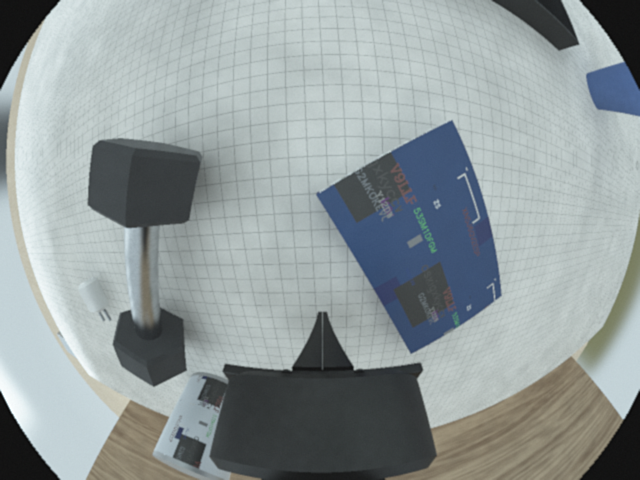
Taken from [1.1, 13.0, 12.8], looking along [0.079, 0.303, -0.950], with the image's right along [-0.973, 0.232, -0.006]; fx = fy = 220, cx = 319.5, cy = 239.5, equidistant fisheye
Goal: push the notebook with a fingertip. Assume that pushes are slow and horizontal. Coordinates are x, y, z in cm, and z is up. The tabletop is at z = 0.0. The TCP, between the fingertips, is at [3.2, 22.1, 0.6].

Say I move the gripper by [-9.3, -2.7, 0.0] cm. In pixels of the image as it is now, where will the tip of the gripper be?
[448, 248]

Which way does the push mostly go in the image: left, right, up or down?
right

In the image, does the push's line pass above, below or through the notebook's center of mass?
Through it

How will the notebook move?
It slides along with almost no turn.
